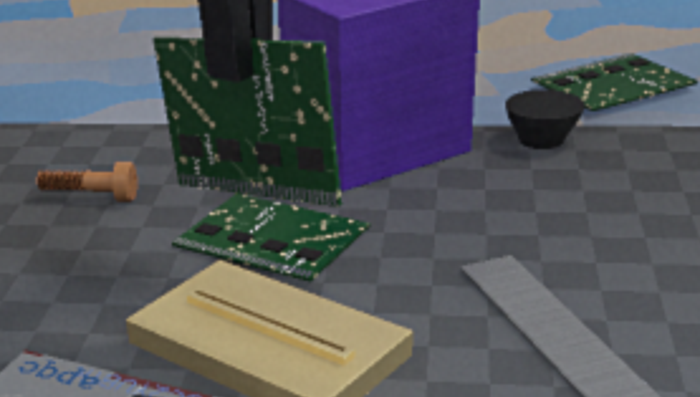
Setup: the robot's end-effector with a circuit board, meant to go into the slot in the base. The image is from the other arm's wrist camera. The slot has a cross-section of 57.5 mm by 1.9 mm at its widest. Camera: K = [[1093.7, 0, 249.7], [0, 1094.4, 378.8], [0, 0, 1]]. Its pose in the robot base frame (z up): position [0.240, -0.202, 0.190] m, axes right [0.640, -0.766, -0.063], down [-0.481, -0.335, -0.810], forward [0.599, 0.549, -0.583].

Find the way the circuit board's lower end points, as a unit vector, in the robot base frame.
[-0.03, -0.13, -0.99]

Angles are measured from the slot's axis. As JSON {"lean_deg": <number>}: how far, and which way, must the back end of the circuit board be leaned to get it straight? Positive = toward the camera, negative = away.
{"lean_deg": 6.0}

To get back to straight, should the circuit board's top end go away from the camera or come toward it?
Toward

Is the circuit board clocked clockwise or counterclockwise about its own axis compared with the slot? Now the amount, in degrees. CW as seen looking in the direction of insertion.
3.0° counterclockwise

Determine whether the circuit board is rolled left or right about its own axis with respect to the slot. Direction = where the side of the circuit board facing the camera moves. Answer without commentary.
Right

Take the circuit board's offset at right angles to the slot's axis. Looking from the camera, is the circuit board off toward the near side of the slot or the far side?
Far side

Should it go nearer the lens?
Yes

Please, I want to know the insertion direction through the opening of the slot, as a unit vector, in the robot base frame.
[0.00, 0.00, -1.00]

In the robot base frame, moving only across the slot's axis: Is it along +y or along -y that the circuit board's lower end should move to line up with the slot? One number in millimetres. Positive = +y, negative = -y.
-4

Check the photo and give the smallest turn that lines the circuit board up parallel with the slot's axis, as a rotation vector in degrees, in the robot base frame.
[7, -2, 0]

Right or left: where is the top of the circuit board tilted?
left

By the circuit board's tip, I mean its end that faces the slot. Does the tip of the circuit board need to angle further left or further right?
Further left

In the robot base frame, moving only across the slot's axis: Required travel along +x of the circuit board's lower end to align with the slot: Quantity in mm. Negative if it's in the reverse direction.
-3
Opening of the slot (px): (266, 319)
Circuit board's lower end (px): (256, 194)
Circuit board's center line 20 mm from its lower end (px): (246, 126)
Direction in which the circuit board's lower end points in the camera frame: [0.14, 0.86, 0.49]
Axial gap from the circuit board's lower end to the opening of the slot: 39 mm
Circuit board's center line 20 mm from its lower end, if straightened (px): (252, 128)
